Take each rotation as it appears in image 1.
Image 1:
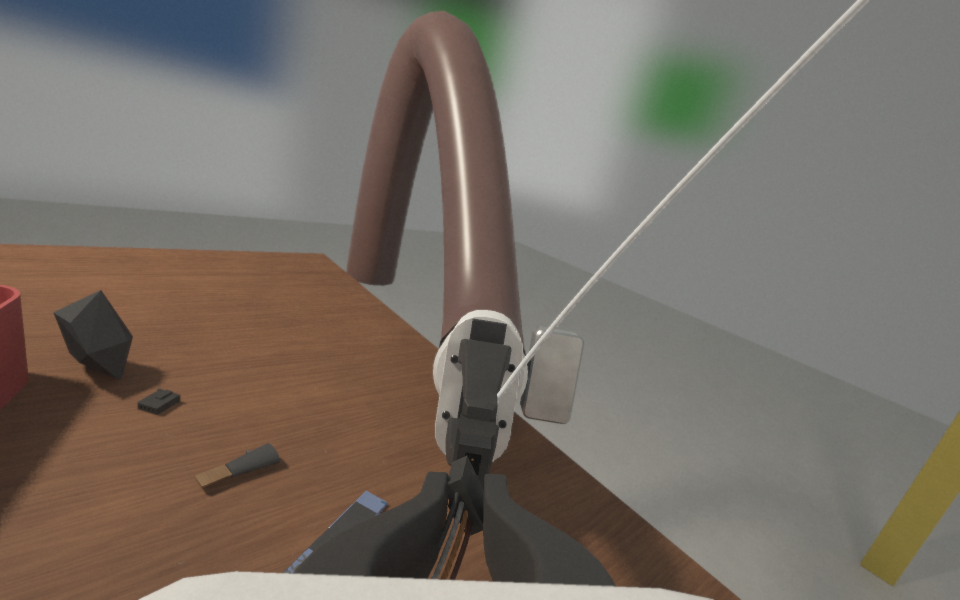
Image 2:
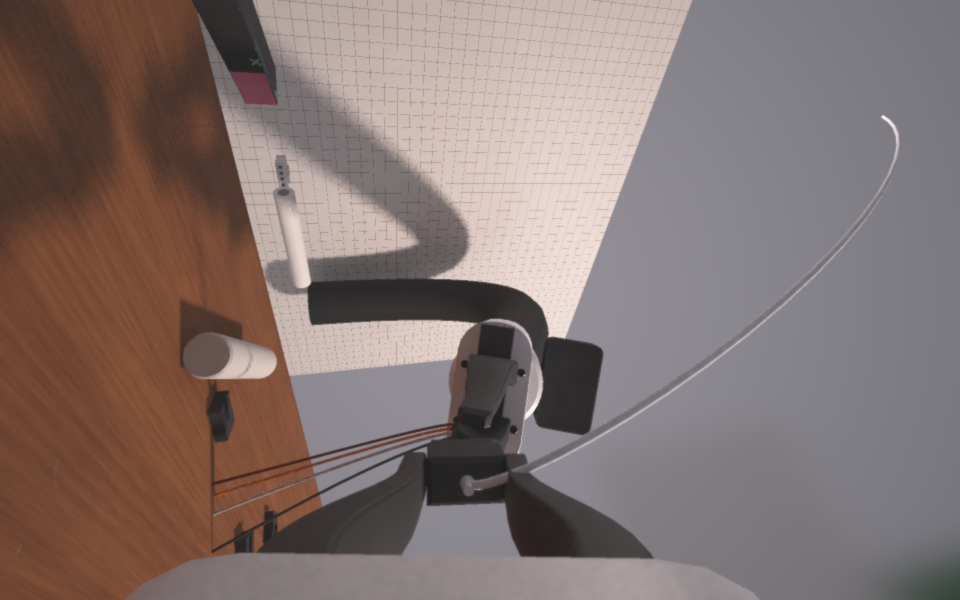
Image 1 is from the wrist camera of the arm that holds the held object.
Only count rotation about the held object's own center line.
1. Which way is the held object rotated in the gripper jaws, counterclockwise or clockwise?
counterclockwise

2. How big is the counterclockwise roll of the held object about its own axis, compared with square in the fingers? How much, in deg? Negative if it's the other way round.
+27
